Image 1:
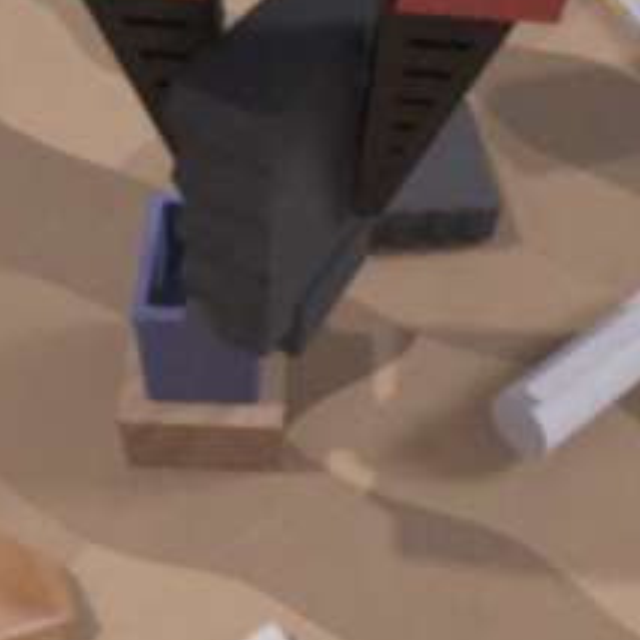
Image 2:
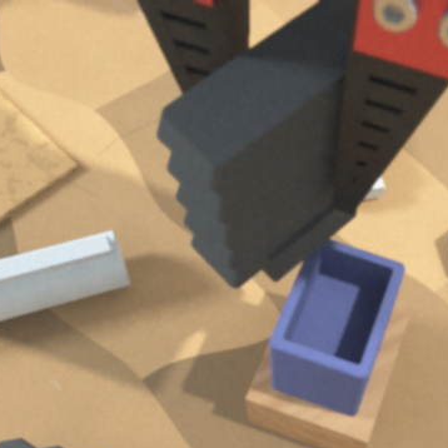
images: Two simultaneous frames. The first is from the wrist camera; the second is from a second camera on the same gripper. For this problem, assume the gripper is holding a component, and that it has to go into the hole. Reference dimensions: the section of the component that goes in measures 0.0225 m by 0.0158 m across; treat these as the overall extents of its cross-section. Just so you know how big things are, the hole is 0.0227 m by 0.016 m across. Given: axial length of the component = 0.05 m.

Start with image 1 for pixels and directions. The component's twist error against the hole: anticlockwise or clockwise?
The twist error is clockwise.
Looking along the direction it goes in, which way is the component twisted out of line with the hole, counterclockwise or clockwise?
It's twisted 27° clockwise out of line.
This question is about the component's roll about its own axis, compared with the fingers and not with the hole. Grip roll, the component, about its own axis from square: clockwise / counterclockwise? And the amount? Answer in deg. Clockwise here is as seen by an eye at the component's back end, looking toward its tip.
27° clockwise
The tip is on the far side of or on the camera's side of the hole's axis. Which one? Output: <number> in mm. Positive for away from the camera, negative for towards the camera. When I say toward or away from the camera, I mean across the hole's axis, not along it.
-11.8
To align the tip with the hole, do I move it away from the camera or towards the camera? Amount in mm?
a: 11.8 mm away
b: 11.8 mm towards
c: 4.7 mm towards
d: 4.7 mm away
a
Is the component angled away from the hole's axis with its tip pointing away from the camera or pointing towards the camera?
Towards
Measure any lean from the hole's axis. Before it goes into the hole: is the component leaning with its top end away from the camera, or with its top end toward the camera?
away
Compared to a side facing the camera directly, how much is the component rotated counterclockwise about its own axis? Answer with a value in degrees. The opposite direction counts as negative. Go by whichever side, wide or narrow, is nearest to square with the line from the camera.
-27
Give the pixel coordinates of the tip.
[289, 304]
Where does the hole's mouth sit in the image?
[203, 254]
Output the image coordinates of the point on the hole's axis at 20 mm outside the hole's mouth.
[197, 165]
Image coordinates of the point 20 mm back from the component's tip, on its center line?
[293, 211]
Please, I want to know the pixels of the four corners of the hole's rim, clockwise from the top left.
[162, 201], [256, 206], [247, 311], [145, 306]
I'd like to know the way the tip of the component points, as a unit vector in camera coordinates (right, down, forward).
[-0.09, 0.63, 0.77]
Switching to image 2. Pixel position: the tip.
[291, 233]
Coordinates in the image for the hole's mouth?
[339, 302]
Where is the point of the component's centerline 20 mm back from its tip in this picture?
[289, 181]
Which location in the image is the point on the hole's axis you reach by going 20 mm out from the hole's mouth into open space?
[347, 252]
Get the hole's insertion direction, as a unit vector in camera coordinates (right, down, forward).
[-0.07, 0.45, 0.89]
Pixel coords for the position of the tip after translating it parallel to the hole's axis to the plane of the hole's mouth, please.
[291, 237]
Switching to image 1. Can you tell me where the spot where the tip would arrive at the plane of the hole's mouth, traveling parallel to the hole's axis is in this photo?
[288, 310]
